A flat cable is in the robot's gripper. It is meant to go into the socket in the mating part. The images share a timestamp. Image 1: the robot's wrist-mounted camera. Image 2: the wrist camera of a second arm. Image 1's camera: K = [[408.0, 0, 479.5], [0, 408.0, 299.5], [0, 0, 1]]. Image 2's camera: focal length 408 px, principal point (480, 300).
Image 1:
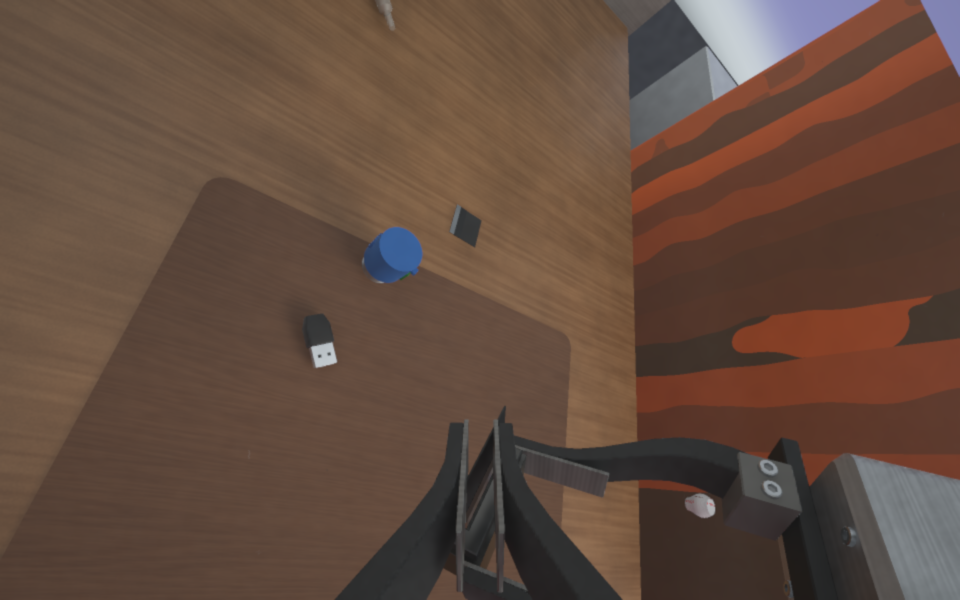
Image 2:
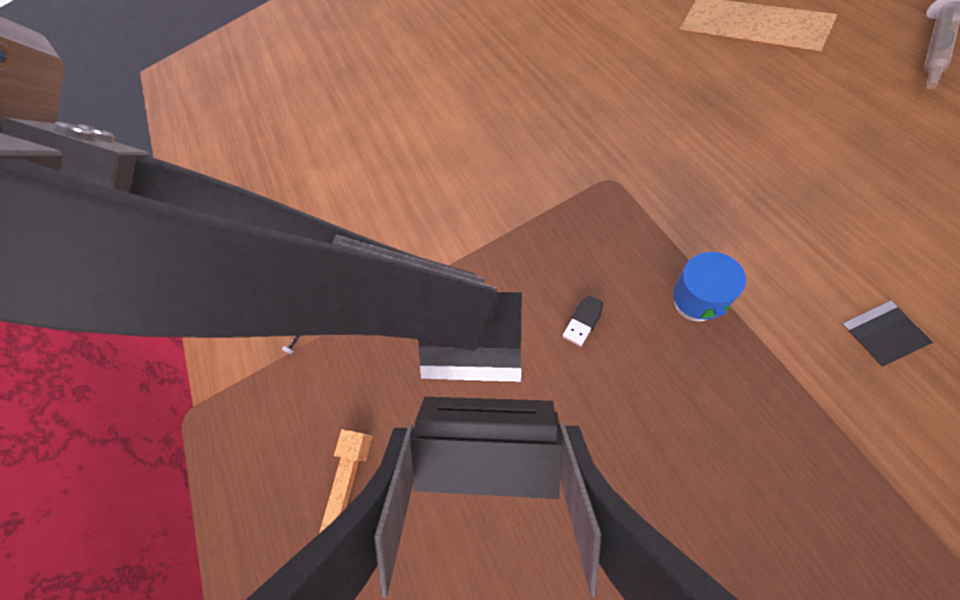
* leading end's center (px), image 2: (470, 379)
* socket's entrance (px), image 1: (485, 489)
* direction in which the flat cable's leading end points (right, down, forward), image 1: [-0.01, 0.77, 0.63]

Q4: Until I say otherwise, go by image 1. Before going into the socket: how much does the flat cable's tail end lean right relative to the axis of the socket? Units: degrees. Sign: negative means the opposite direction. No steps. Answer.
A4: 0
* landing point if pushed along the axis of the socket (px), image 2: (471, 412)
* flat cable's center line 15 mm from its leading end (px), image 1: (485, 462)
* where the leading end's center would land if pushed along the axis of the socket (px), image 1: (484, 502)
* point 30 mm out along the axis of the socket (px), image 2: (484, 313)
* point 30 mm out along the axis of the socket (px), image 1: (486, 441)
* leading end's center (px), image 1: (484, 486)

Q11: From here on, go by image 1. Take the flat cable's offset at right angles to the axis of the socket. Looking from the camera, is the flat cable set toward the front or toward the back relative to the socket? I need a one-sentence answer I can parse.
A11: It is set toward the front.

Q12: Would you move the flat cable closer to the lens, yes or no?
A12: No
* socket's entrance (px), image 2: (486, 410)
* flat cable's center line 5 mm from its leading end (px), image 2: (469, 363)
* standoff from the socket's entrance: 11.1 mm

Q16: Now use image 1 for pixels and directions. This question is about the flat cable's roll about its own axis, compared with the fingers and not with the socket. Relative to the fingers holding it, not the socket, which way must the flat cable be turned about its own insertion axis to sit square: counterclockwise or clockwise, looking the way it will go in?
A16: Counterclockwise

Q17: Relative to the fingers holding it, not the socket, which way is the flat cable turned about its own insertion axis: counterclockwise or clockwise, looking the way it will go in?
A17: Clockwise
